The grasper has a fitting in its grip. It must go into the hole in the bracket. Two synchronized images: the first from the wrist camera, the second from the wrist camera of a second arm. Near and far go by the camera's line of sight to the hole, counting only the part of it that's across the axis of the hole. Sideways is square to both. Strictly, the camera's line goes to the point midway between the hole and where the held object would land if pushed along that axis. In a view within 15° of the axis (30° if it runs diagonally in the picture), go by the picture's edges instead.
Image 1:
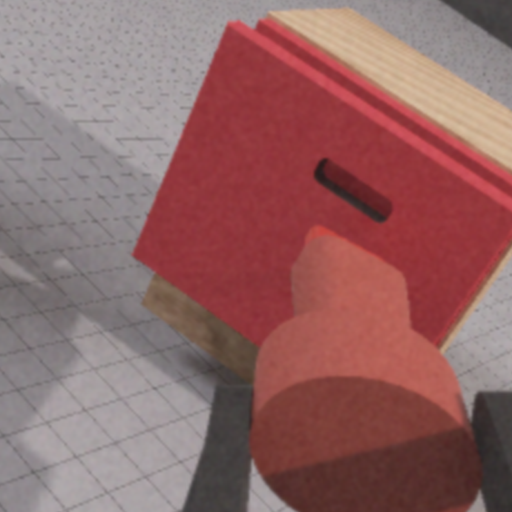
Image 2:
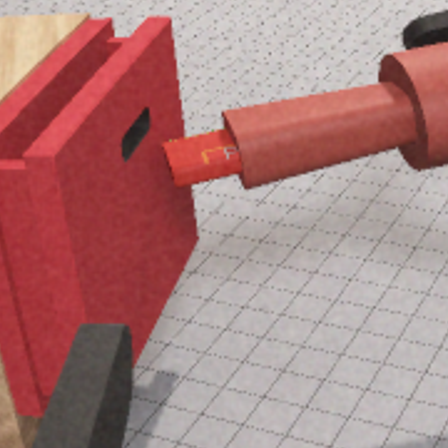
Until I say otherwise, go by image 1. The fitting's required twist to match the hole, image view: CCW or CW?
CCW

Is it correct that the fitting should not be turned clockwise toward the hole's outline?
Yes

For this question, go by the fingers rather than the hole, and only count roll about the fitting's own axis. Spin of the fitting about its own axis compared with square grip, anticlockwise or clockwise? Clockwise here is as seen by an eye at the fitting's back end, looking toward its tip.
Clockwise

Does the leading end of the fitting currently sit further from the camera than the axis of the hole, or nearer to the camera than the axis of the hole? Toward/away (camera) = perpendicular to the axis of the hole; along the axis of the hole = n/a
Further

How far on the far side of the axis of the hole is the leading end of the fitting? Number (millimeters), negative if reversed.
5.6

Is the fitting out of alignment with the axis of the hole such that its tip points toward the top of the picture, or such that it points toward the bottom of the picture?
Up

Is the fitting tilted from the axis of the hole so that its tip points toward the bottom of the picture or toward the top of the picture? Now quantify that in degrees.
Up, 20°

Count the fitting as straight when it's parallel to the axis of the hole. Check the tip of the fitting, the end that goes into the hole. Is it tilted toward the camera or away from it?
Away from it

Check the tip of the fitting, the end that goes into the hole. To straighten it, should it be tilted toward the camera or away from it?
Toward the camera
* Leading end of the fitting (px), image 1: (345, 251)
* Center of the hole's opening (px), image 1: (352, 190)
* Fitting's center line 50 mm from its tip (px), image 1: (361, 403)
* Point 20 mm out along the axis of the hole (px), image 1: (308, 214)
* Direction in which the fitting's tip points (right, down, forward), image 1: [0.01, -0.53, 0.85]
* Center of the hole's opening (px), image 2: (136, 133)
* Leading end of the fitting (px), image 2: (169, 165)
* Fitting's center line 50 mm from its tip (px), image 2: (419, 108)
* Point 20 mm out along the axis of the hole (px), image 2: (242, 134)
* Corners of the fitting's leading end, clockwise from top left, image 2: (162, 142), (171, 169), (176, 190), (166, 161)
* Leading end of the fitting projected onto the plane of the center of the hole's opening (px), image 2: (151, 165)
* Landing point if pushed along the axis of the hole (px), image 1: (352, 247)
